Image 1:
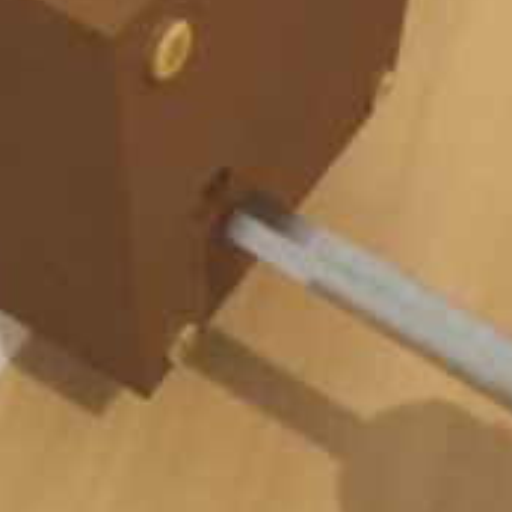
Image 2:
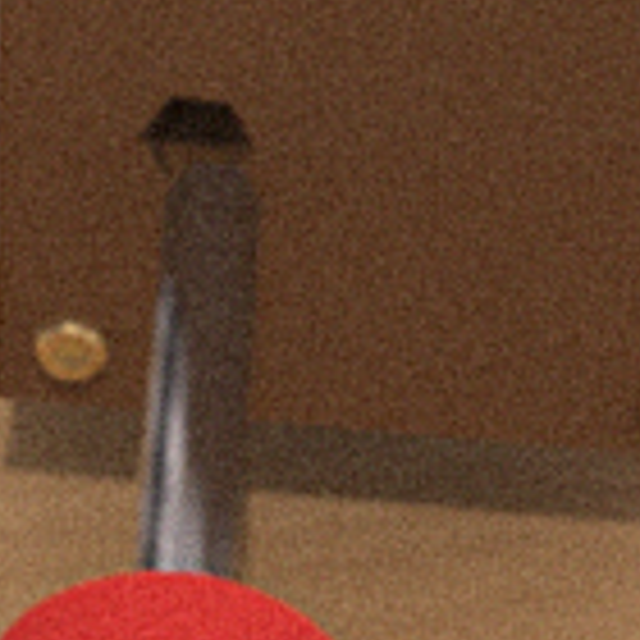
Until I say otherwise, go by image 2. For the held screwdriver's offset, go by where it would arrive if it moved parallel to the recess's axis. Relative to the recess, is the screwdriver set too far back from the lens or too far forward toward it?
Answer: Too far back from the lens, 2 mm.

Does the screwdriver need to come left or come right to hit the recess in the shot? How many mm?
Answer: Left, 1 mm

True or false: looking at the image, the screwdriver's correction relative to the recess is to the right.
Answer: False

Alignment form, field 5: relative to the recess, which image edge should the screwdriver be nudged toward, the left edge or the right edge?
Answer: Left edge
